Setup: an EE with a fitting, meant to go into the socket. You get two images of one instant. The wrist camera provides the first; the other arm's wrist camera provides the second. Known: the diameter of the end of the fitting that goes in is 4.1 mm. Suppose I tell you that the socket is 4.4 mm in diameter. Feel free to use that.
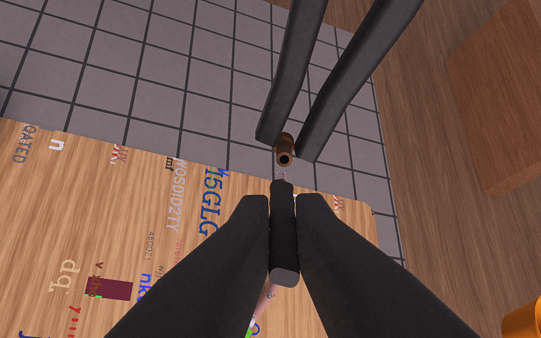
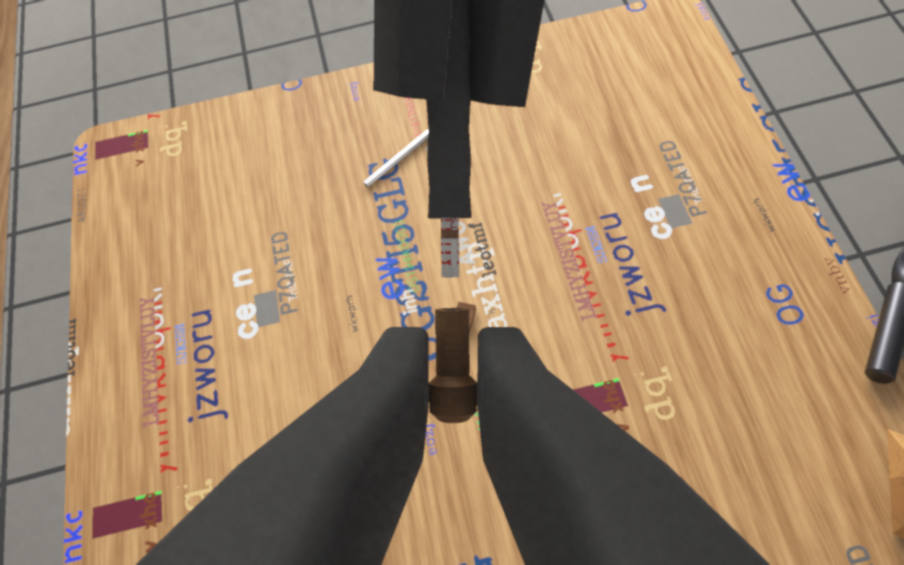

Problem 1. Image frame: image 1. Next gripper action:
Shift the fitting 0.0017 m right and 0.0041 m toward the camera. Then guide it straight in.
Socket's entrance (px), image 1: (284, 159)
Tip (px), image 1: (281, 174)
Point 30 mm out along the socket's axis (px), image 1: (285, 190)
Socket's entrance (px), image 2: (452, 309)
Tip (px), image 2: (450, 277)
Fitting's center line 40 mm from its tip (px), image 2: (448, 93)
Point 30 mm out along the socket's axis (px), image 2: (450, 168)
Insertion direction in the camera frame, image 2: [0.01, 1.00, 0.05]
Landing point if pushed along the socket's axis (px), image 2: (450, 307)
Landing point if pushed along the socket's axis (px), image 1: (280, 168)

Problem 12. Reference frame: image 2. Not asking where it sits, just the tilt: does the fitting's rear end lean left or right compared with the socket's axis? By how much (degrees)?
0°
